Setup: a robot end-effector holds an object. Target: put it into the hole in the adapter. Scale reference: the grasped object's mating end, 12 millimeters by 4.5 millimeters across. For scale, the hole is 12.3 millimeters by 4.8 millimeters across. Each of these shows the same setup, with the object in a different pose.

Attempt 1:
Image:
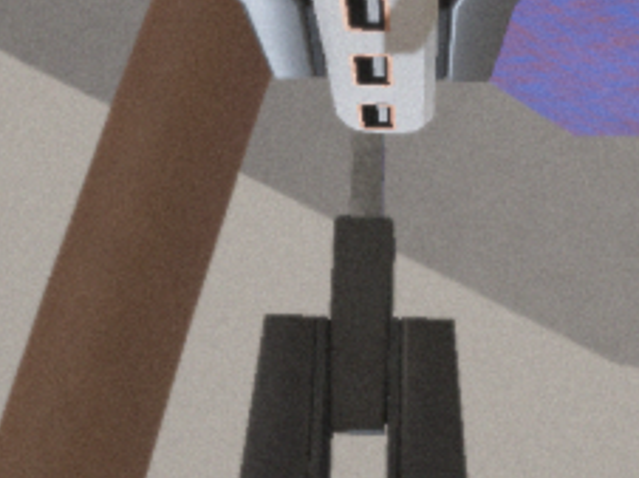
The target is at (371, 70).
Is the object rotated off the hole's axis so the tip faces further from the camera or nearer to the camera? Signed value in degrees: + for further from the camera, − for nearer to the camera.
0

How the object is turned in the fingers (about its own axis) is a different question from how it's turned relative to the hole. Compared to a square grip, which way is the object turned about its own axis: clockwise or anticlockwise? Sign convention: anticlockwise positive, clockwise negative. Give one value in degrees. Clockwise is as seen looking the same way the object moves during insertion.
0

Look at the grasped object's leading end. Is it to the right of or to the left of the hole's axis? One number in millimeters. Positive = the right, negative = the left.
0.0

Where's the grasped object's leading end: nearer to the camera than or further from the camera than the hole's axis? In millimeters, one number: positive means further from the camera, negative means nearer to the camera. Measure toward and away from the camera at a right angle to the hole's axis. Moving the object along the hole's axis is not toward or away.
0.0

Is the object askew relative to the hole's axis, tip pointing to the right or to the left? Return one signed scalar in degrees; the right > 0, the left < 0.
0
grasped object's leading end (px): (369, 144)
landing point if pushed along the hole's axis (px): (371, 70)

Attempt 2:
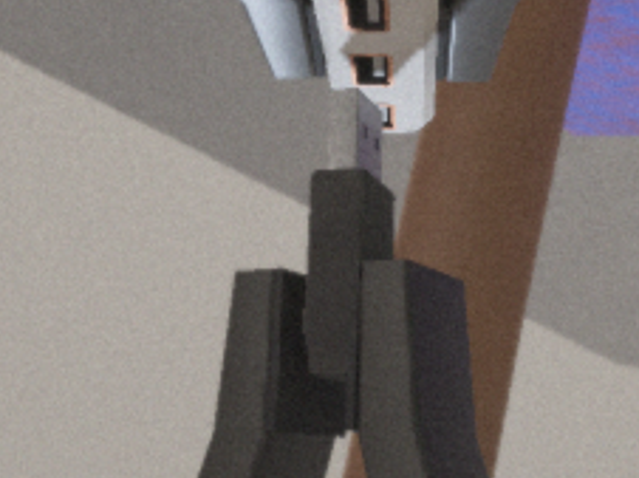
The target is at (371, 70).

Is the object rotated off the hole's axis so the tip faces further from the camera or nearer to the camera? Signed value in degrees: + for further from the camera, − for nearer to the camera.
-1

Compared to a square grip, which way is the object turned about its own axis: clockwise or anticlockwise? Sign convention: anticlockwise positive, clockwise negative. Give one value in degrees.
-11

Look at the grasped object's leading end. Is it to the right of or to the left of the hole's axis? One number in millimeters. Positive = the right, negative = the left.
-2.0

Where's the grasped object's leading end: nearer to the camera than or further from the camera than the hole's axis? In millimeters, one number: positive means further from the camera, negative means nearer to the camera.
2.3

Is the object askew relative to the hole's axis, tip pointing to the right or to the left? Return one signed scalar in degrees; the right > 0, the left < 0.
0
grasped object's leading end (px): (357, 100)
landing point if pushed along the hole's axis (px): (358, 75)

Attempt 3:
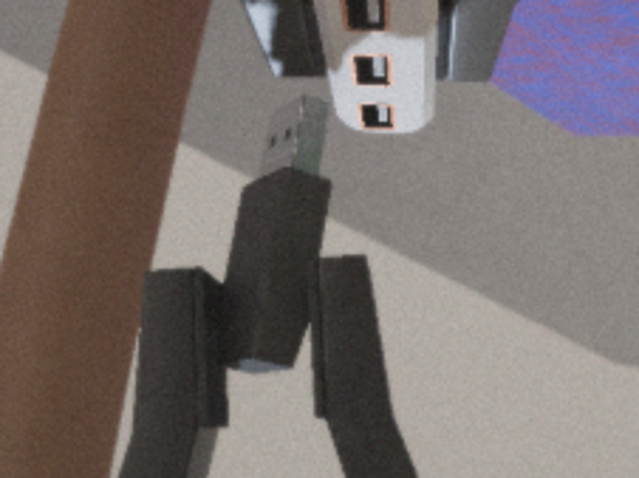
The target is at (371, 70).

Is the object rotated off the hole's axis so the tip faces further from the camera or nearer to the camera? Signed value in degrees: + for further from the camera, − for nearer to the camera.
2

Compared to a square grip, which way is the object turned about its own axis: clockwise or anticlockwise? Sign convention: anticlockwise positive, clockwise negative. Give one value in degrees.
-32

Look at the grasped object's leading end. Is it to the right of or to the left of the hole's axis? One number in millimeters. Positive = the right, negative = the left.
-10.2

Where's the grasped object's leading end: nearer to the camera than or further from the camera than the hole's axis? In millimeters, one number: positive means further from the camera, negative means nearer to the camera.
10.5

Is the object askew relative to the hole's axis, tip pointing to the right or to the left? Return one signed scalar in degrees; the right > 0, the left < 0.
7
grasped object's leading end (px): (300, 106)
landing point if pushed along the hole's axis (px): (301, 91)

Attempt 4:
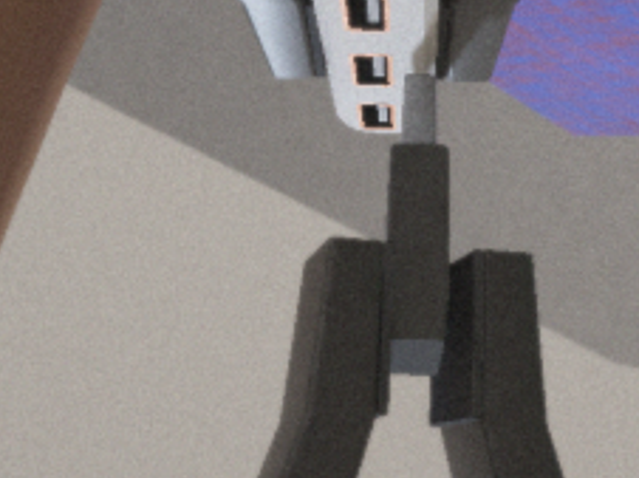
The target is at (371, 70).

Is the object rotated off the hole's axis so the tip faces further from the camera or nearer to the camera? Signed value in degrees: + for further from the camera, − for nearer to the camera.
13

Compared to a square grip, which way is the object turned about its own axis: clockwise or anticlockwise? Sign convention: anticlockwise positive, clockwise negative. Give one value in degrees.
13

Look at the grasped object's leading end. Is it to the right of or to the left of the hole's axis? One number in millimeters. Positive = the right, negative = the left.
6.8

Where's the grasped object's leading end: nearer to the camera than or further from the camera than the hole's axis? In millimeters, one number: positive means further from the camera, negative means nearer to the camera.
1.2

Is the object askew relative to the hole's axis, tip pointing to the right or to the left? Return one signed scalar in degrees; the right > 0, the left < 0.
0
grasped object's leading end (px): (418, 95)
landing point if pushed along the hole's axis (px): (419, 75)

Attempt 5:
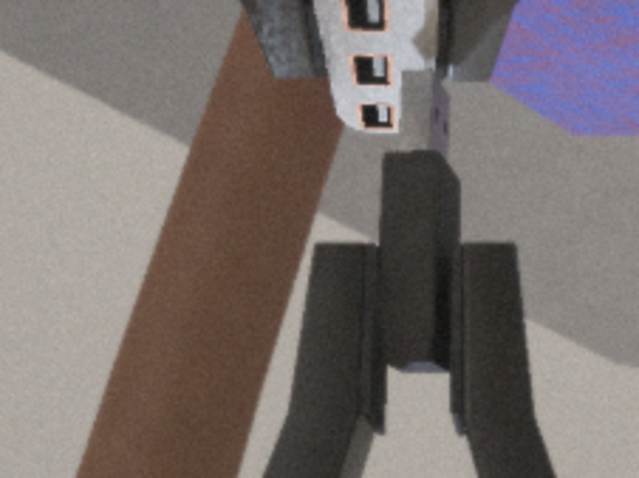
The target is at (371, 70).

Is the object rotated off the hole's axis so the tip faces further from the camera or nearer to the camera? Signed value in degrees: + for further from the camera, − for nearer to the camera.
0

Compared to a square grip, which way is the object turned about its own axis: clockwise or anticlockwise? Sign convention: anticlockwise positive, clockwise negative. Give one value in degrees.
8

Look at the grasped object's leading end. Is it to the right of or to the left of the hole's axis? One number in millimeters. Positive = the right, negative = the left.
7.8

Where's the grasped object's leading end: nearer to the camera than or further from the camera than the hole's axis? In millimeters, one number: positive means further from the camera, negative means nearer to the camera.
-3.6

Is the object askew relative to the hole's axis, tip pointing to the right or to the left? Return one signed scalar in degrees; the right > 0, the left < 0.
1
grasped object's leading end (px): (426, 83)
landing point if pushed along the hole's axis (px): (427, 63)

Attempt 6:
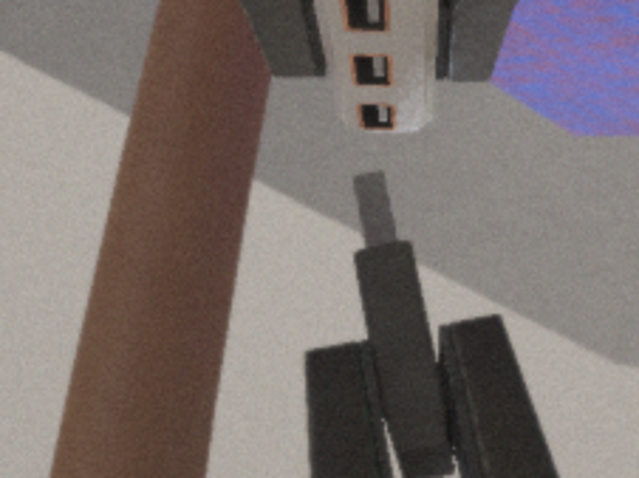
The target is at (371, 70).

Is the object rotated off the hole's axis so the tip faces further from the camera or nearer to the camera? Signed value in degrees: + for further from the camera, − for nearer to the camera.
16

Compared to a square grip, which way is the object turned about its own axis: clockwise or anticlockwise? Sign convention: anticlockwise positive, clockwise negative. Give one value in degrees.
3

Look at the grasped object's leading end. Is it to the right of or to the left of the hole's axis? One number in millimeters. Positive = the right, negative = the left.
0.6

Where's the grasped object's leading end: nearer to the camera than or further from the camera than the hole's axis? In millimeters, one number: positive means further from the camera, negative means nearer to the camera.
2.8

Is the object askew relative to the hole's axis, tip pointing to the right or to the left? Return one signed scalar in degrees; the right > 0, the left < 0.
-12
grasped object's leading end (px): (372, 193)
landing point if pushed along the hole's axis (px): (376, 77)

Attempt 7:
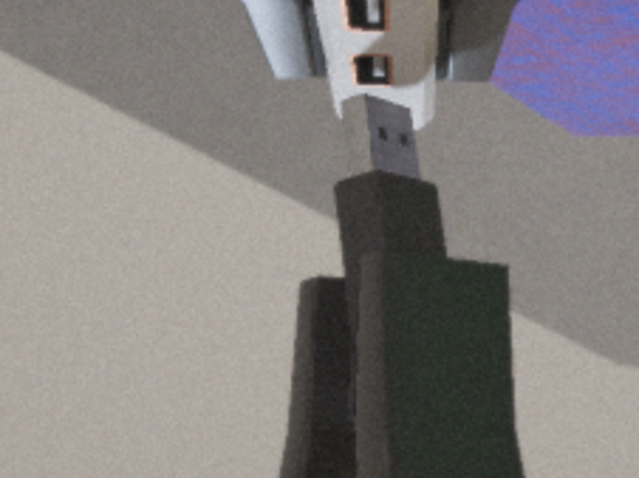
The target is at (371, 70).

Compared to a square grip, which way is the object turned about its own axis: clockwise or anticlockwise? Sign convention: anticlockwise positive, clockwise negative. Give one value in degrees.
-30

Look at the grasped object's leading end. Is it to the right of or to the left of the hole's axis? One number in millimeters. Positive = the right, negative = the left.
0.7

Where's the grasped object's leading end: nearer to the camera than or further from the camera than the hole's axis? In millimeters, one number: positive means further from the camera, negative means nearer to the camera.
5.1

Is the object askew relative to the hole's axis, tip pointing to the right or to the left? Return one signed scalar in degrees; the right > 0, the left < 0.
-9
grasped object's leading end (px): (375, 103)
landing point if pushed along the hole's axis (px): (376, 82)
